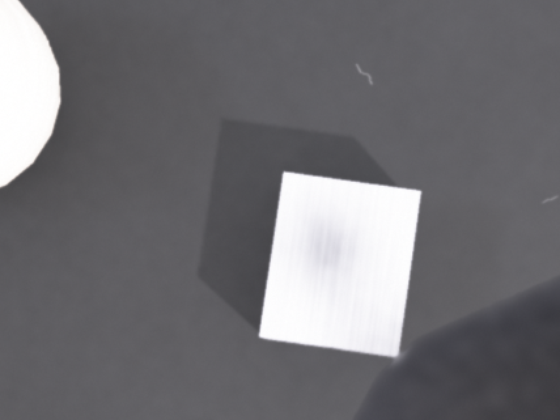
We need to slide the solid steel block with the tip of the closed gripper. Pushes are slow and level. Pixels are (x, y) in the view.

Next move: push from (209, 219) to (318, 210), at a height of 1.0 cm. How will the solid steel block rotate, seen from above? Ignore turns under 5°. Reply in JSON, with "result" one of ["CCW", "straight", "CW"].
{"result": "CW"}

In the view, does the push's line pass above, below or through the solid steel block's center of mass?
Above it

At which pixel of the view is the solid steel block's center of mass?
(340, 267)

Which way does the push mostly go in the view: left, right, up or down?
right
